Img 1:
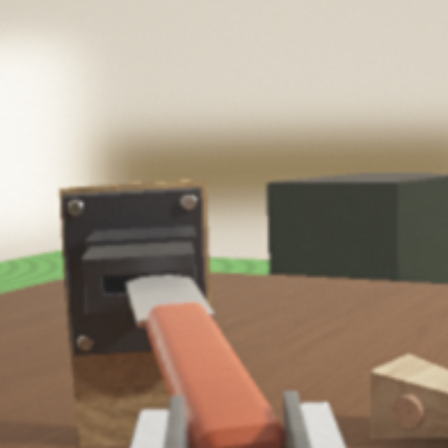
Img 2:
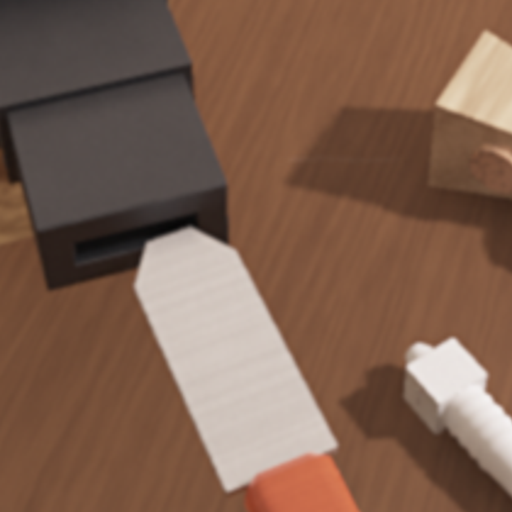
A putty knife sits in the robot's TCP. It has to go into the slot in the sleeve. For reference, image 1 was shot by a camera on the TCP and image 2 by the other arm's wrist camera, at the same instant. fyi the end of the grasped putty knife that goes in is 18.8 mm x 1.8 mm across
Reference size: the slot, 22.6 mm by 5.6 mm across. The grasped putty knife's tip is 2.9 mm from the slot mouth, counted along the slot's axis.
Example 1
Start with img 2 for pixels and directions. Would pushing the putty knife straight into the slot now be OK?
Not yet. Tilt the putty knife's back end 6 degrees to the left and 5 degrees toward the viewer, pivoting on its tip. Move the putty knife 5 mm to the left. Then push it straight in.
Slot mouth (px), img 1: (139, 283)
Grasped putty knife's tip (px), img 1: (156, 277)
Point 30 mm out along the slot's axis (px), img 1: (136, 301)
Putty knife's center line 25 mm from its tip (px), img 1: (165, 297)
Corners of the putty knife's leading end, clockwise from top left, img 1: (142, 277), (169, 275), (169, 278), (142, 280)
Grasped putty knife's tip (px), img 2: (169, 236)
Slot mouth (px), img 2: (137, 238)
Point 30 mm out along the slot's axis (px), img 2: (181, 376)
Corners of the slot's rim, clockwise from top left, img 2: (73, 244), (197, 213), (198, 233), (76, 264)
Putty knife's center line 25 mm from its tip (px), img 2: (224, 351)
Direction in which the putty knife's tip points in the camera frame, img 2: [-0.39, -0.63, 0.67]
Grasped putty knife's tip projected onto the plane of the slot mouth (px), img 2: (164, 224)
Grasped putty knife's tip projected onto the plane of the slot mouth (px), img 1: (156, 276)
